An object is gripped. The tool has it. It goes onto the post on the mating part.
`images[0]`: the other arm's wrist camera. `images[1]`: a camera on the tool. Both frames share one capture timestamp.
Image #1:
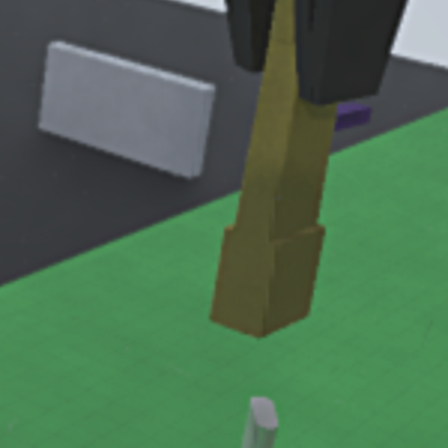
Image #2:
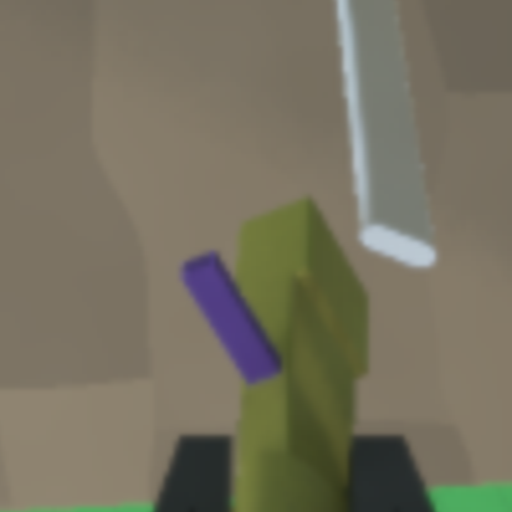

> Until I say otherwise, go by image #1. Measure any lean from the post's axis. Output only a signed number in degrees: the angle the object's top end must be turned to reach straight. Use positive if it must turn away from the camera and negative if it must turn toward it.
-3.4

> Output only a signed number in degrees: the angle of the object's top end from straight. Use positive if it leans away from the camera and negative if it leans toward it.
3.4

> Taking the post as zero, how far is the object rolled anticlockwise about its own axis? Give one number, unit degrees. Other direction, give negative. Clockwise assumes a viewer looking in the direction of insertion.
-36.4

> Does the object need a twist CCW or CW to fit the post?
It needs a 36.4° twist CCW.

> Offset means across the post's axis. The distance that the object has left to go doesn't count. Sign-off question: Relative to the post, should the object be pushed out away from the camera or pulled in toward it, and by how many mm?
In toward the camera, 8.2 mm

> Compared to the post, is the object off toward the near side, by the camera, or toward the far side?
Toward the far side, 8.2 mm.
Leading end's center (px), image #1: [259, 319]
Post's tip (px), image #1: [264, 412]
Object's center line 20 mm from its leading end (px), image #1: [293, 131]
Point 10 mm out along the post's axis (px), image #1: [283, 321]
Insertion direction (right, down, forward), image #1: [-0.11, 0.91, 0.40]
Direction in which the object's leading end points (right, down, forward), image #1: [-0.11, 0.93, 0.34]
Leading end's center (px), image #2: [304, 259]
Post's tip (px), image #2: [398, 246]
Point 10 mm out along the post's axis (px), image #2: [408, 321]
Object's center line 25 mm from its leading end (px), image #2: [296, 469]
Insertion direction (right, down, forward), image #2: [0.00, -0.54, 0.84]
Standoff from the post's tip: 0.0062 m
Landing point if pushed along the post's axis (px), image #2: [301, 214]
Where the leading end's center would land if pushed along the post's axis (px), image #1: [248, 372]
